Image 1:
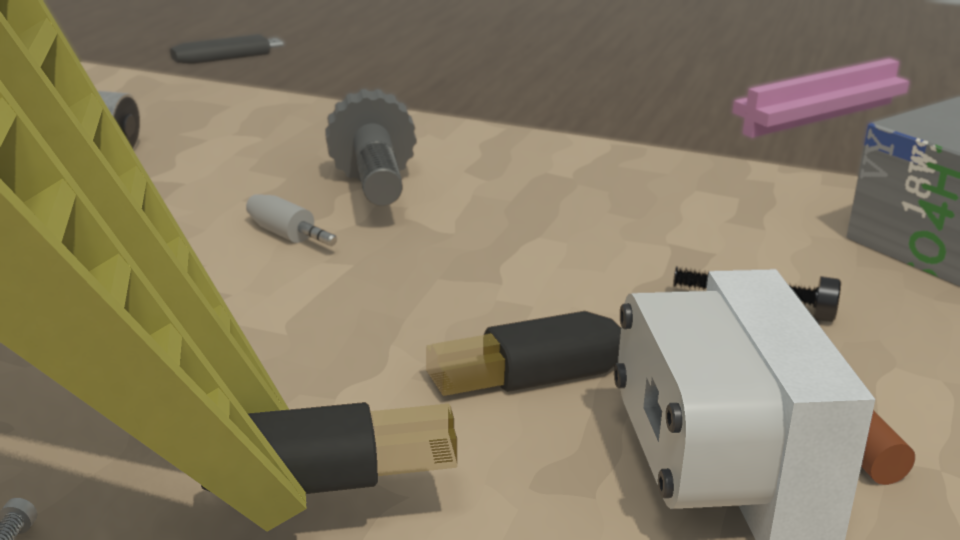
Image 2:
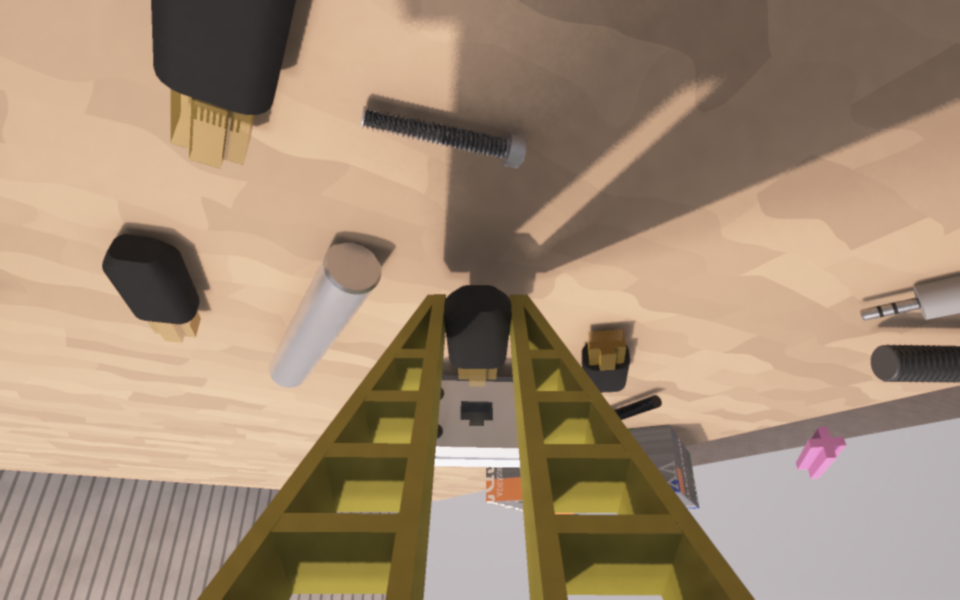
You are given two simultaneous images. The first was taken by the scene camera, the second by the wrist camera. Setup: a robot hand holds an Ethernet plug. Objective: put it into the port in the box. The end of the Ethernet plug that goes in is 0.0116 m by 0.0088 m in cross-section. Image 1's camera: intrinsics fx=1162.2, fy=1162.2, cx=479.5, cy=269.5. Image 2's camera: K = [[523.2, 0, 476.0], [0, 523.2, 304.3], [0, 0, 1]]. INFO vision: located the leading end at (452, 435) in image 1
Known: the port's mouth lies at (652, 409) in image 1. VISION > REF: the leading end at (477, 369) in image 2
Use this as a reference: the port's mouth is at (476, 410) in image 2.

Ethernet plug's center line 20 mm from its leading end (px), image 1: (346, 446)
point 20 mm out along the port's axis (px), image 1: (550, 413)
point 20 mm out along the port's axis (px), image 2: (480, 395)
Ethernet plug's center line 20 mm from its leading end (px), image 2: (477, 343)
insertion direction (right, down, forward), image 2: [-0.07, 0.45, 0.89]
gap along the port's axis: 39.0 mm
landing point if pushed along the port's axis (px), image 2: (470, 404)
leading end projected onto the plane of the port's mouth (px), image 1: (654, 426)
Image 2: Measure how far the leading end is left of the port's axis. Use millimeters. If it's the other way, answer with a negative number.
2.9
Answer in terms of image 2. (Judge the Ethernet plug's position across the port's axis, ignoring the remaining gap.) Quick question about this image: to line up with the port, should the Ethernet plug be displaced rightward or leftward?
It should be displaced rightward.
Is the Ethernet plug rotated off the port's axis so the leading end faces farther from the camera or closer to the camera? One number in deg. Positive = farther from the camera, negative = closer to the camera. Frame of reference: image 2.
-1
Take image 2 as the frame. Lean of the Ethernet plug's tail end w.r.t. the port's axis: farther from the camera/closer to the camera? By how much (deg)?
1° farther
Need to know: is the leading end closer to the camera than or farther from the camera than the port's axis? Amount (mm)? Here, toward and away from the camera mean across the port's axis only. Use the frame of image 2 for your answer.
1.7 mm farther
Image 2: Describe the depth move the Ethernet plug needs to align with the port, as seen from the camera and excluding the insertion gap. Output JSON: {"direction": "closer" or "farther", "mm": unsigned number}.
{"direction": "closer", "mm": 1.7}
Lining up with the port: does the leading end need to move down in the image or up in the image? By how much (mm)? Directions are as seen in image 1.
3.3 mm up
